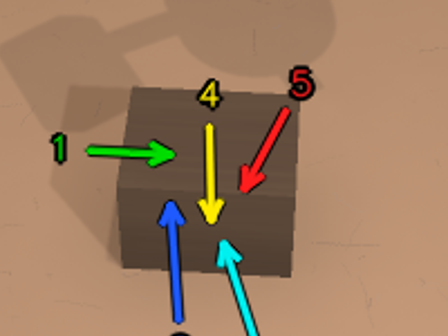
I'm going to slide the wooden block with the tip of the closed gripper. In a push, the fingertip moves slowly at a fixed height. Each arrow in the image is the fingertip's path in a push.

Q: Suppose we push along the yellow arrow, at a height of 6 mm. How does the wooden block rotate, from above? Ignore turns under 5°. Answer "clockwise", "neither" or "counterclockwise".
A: neither
